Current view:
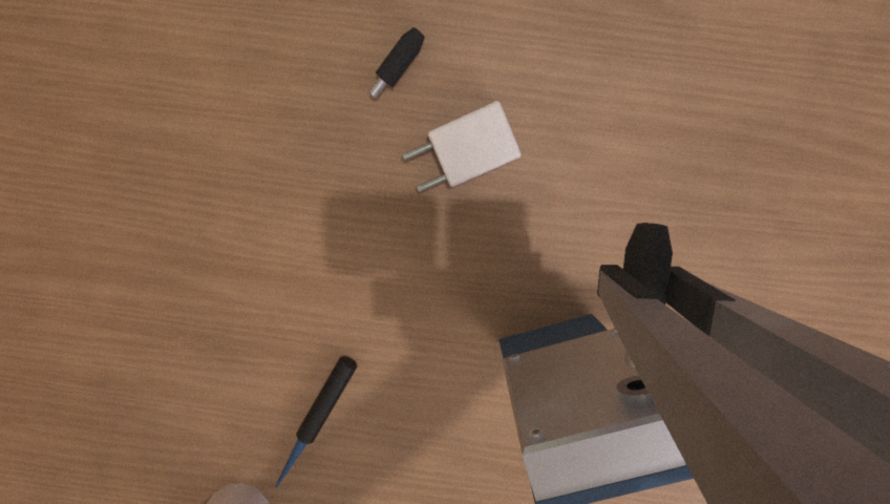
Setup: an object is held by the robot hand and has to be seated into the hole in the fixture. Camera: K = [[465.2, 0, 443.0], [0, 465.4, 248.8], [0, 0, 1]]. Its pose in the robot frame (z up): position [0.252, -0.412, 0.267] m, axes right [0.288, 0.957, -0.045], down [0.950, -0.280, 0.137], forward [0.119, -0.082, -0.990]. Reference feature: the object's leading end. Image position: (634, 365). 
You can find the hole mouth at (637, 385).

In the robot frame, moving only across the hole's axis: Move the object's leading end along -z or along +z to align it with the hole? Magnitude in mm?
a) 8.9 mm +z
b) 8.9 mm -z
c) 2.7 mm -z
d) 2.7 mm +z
c
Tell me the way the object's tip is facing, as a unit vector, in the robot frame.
[0.95, -0.31, -0.10]
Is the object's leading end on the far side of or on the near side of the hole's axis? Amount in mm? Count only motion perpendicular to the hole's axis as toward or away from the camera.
2.6 mm to the near side
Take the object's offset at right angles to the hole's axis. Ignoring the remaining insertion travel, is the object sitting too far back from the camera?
No.
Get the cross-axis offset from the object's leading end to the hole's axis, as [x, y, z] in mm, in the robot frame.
[0.0, 0.1, -2.7]
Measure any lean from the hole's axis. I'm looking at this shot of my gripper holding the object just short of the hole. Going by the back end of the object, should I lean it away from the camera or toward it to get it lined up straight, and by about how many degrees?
Away from the camera, 1.6°
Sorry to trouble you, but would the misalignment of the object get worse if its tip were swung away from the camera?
Yes
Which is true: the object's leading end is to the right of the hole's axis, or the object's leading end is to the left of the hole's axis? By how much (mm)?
0.6 mm right
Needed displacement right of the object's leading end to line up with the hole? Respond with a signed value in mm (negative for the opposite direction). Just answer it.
-0.6
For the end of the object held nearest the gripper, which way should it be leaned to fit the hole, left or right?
left
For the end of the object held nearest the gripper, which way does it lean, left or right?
right
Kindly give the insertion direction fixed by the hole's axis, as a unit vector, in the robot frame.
[1.00, 0.00, 0.00]
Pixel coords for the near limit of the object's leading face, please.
(634, 368)
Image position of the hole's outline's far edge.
(635, 380)
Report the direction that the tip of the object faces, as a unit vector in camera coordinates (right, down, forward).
[-0.02, 0.97, 0.24]
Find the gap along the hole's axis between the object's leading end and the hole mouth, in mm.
7.5
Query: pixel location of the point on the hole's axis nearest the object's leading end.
(631, 362)
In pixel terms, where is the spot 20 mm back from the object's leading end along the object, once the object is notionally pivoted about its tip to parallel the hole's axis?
(617, 302)
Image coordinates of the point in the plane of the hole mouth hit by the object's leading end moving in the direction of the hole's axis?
(640, 389)
